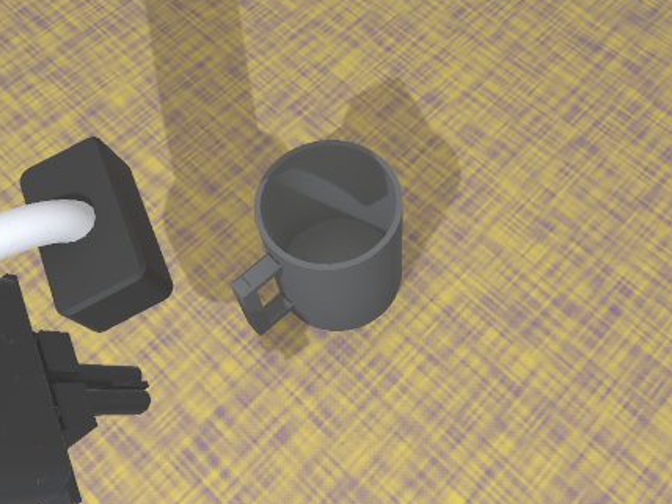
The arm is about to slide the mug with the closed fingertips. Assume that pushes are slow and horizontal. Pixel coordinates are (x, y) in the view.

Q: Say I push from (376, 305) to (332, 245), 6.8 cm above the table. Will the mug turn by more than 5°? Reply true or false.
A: false
